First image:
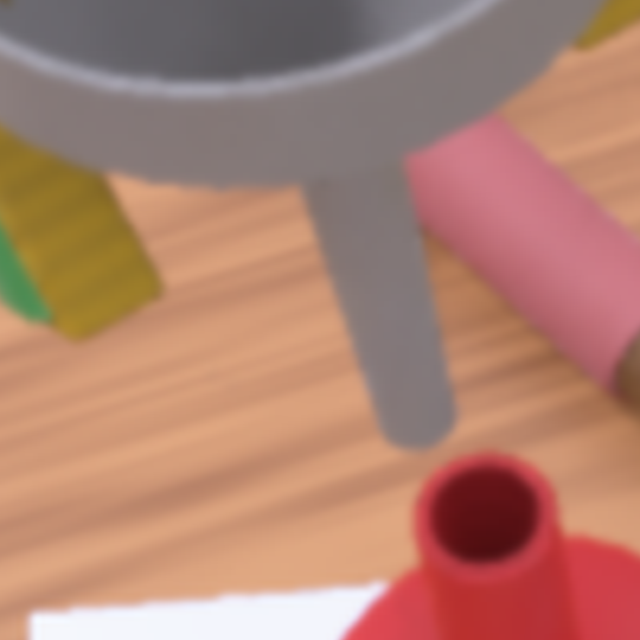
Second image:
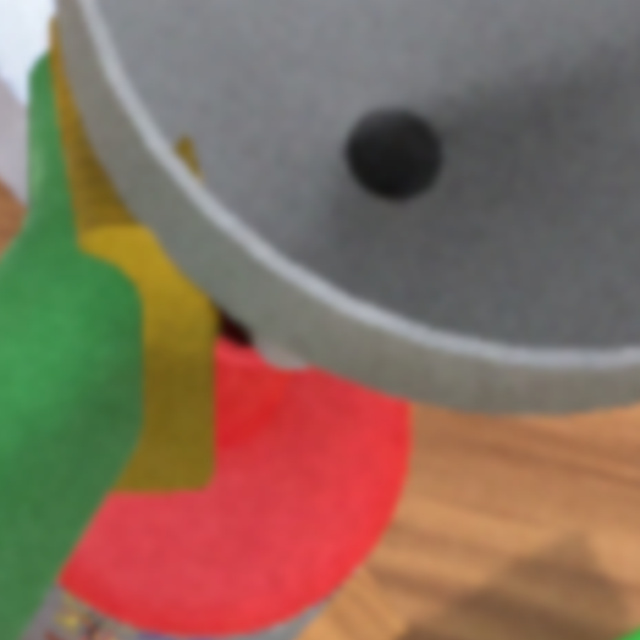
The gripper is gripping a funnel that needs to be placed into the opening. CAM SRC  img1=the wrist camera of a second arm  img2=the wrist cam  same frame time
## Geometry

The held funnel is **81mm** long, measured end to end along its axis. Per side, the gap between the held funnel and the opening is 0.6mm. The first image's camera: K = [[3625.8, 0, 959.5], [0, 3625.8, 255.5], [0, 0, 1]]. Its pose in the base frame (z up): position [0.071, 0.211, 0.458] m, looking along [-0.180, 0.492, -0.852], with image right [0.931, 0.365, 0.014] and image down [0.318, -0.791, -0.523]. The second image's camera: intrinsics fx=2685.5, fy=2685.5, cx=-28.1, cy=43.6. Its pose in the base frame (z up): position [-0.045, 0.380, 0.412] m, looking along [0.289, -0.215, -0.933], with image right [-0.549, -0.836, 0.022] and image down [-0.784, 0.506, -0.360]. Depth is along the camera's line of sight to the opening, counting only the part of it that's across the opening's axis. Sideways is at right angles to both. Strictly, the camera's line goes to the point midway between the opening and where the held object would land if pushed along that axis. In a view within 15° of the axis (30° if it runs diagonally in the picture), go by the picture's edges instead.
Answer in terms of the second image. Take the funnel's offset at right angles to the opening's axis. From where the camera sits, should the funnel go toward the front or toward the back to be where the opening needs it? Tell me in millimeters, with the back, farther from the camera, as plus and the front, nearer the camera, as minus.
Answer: +4 mm

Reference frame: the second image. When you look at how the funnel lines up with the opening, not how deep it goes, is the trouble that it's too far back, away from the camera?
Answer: No

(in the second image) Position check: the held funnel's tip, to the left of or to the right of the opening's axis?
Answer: right

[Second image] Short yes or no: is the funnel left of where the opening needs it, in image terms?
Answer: No
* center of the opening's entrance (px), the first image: (484, 514)
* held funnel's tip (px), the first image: (417, 416)
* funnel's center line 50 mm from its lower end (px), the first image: (321, 60)
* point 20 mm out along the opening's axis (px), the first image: (459, 391)
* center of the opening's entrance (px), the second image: (252, 294)
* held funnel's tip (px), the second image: (291, 331)
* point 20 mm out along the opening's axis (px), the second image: (284, 222)
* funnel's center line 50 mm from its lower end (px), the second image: (415, 117)
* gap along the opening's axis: 9 mm
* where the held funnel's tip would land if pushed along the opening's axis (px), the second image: (275, 361)
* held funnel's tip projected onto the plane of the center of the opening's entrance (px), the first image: (430, 473)
